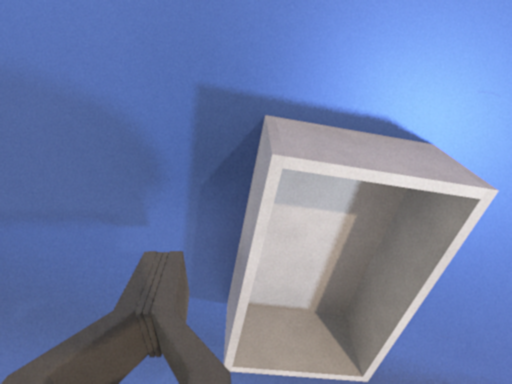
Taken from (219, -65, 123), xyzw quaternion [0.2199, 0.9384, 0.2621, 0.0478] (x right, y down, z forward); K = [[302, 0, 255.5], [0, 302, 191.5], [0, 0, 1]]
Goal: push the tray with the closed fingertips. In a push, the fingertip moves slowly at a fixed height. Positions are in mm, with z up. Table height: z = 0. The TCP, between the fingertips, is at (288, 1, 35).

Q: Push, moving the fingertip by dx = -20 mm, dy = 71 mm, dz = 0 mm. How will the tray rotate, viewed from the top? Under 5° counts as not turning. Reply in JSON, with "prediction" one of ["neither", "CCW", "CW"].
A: {"prediction": "CCW"}
